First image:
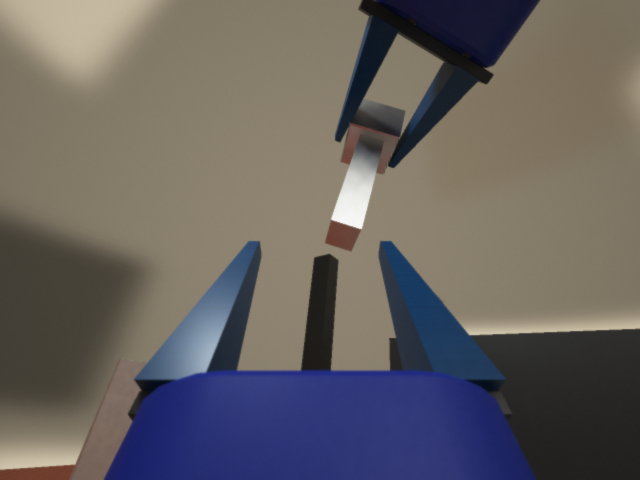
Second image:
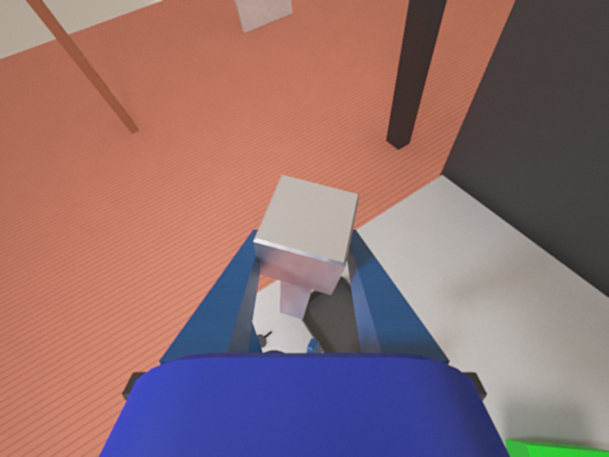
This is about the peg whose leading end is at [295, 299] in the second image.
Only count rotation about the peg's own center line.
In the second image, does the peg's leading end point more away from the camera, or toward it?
Away

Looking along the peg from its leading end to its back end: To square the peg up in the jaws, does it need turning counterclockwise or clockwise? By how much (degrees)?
Clockwise, 14.9°
